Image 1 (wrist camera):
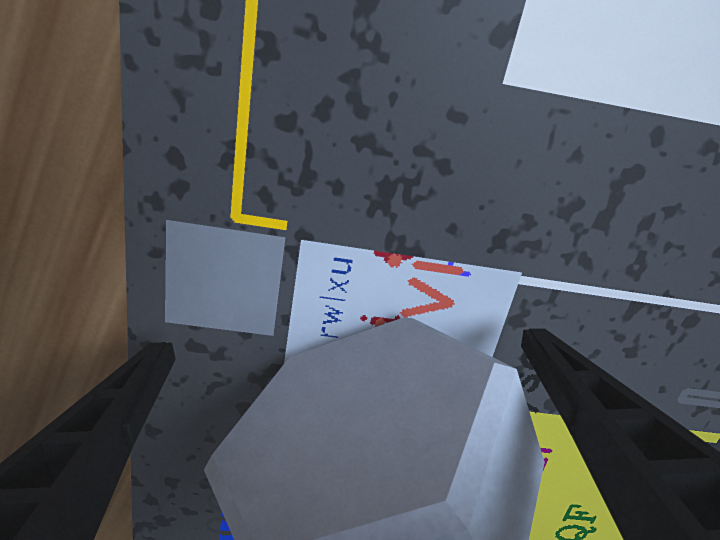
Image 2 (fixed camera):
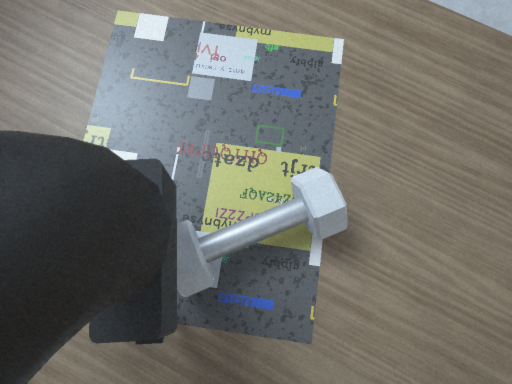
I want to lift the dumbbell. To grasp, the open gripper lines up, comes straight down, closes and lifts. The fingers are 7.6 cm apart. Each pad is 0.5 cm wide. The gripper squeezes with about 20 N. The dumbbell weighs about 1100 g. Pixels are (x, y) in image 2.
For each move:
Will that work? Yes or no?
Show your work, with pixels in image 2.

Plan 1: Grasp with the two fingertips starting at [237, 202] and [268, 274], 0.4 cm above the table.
Way in: clear.
The fingers overlap it by 3.6 cm from their tips.
Width at the pads: 2.3 cm
Once gripped, the pads press on it head-on.
Weight: about 1100 g
Center of mass: [253, 229], 0.3 cm horizontally from the middle of where it's gripped
The pads can hold that.
Answer: Yes
